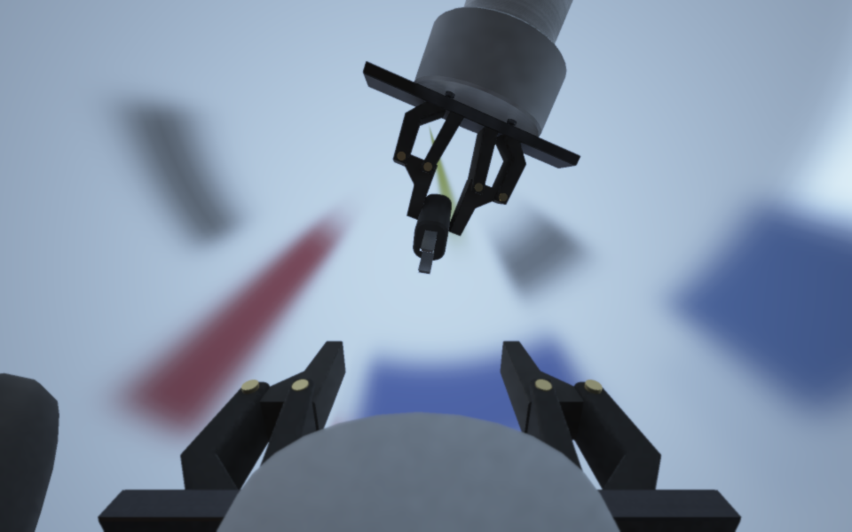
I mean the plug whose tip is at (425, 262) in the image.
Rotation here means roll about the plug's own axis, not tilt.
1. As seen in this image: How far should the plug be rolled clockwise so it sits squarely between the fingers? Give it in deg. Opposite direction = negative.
14

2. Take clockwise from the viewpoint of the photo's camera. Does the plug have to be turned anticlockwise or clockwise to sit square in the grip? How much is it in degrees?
clockwise, 14°

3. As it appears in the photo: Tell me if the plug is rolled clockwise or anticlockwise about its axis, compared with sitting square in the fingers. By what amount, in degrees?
anticlockwise, 14°

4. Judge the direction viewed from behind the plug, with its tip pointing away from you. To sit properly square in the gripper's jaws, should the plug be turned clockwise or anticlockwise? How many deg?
anticlockwise, 14°
